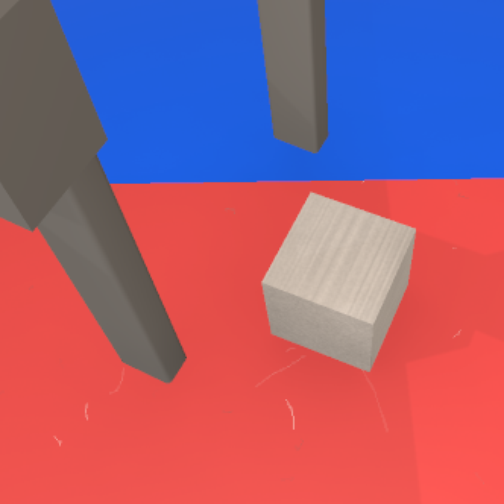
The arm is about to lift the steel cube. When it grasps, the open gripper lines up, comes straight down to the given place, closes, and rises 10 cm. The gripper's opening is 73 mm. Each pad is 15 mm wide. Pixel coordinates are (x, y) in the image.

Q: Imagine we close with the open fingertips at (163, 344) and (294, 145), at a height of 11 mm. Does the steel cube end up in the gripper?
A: No
